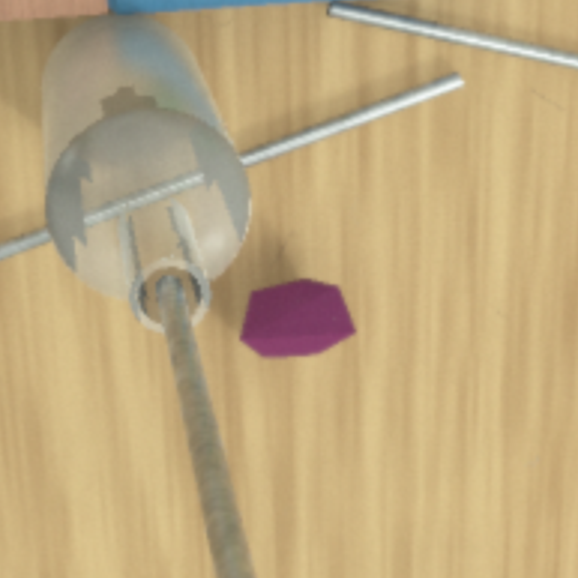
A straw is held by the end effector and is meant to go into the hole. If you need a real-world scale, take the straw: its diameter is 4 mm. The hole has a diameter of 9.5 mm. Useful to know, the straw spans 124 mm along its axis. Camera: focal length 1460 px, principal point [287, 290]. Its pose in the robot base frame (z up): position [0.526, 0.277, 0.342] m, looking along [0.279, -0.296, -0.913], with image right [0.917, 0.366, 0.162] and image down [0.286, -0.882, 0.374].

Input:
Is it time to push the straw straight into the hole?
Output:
Yes. It's lined up and straight, so slide it straight in.

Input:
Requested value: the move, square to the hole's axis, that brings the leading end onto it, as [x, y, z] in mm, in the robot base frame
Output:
[0.8, -1.5, 0.0]

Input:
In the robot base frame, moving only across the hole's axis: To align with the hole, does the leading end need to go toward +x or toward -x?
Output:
+x

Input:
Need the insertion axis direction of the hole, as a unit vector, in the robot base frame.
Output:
[0.00, 0.00, -1.00]

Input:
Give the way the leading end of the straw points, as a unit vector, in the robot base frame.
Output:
[0.00, 0.00, -1.00]
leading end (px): [169, 287]
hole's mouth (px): [170, 296]
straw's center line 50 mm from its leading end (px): [205, 445]
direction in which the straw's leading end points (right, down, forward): [-0.16, -0.37, 0.91]
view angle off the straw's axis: 22°
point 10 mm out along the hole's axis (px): [176, 322]
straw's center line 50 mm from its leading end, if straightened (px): [206, 446]
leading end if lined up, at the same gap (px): [170, 297]
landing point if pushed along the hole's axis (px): [168, 286]
